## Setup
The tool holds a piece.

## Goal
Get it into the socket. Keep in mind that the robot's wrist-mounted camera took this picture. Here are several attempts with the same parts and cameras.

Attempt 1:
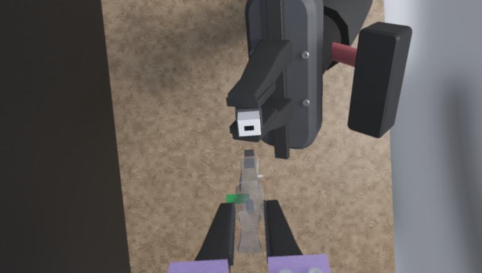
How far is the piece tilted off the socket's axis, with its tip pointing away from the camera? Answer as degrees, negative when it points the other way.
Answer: 0
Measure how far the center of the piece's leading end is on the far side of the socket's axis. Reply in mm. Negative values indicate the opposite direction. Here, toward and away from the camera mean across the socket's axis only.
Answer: 0.0
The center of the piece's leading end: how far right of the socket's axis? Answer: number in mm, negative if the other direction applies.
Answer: 0.0
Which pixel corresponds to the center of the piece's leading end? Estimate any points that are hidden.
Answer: (249, 151)
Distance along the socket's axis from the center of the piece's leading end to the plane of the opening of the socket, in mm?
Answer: 24.5 mm

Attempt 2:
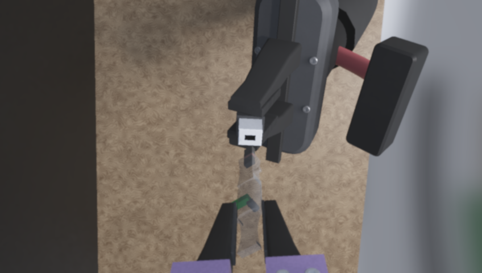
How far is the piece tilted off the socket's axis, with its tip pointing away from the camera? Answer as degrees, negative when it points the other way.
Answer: 2
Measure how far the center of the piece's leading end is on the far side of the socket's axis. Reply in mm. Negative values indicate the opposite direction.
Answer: 0.0
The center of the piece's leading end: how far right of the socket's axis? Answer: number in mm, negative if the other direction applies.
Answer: -0.3
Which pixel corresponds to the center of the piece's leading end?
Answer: (249, 149)
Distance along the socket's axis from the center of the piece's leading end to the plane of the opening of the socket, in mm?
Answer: 10.4 mm

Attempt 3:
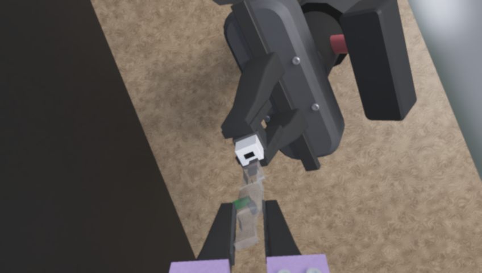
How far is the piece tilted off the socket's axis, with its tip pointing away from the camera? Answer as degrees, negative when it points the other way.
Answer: 4
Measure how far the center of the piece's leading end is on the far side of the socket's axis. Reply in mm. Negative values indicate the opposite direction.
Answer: -2.3
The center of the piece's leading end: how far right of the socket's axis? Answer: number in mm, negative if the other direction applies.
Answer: 2.6
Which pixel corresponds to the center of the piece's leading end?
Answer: (254, 161)
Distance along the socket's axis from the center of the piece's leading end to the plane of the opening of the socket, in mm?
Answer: 9.8 mm

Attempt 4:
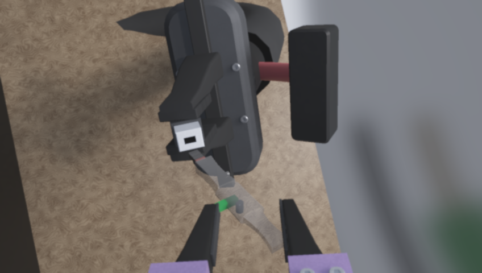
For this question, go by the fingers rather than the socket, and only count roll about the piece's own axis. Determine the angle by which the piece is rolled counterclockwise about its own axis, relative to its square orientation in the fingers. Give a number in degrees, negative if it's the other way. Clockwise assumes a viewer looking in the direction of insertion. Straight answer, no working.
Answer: -7
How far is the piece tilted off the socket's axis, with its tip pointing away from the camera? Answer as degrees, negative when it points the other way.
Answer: -19
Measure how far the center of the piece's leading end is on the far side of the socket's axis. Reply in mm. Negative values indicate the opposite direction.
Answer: 5.7
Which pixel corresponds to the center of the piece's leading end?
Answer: (192, 153)
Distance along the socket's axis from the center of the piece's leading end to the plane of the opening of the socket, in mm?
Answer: 2.1 mm

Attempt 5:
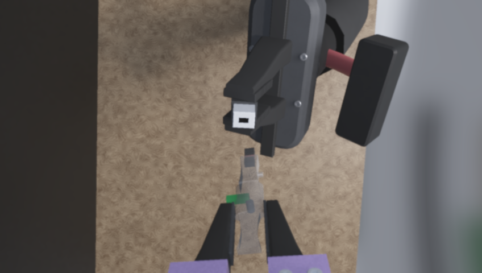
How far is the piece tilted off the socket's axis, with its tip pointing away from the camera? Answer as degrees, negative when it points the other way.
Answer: -1
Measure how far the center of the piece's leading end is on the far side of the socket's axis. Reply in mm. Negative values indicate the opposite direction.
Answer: 1.8
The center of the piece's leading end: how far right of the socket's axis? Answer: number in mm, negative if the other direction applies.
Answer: 3.2
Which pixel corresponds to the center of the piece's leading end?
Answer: (249, 149)
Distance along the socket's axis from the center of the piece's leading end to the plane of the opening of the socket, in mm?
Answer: 28.3 mm

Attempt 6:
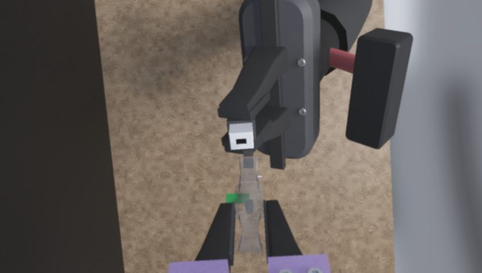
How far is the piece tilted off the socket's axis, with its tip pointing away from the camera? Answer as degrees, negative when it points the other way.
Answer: 0
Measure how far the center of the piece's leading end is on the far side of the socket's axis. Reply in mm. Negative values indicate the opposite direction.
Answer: -1.1
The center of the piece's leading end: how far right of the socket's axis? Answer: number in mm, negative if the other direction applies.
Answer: 3.5
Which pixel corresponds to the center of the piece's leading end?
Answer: (248, 151)
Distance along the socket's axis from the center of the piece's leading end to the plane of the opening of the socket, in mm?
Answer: 12.0 mm

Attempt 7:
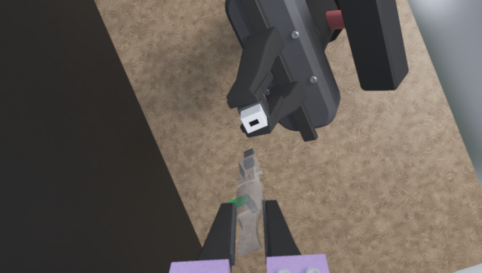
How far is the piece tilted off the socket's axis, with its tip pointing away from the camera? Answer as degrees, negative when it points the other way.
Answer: 0
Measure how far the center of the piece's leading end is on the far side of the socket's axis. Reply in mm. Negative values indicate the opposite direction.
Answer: 0.7
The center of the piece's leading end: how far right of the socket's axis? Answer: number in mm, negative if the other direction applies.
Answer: -2.8
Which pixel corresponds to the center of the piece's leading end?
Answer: (249, 151)
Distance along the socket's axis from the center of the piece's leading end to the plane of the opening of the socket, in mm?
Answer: 29.7 mm

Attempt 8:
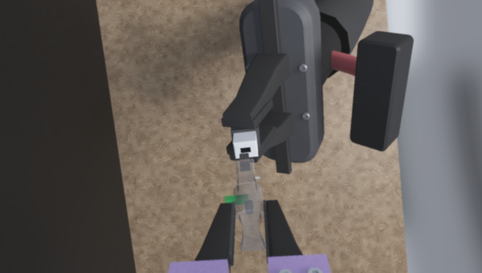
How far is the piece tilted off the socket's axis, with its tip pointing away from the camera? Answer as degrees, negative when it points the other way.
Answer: 3
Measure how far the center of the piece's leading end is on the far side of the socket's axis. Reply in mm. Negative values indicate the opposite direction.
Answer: -4.2
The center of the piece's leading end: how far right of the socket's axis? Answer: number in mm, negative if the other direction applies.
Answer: -0.7
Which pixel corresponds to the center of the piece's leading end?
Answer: (244, 155)
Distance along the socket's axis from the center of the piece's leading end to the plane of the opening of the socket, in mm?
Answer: 12.1 mm
